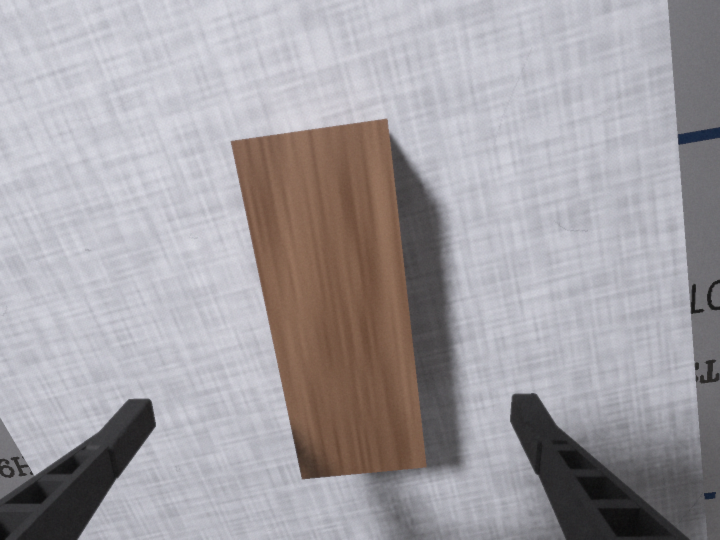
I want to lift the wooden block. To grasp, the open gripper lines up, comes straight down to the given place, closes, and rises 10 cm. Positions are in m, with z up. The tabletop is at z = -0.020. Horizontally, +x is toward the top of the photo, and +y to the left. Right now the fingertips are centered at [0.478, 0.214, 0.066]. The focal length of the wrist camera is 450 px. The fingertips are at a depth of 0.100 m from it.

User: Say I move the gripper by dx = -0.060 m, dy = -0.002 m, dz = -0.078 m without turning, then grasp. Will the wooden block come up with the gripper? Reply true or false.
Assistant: false

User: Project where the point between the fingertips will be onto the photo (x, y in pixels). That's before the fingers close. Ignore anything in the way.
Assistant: [353, 422]
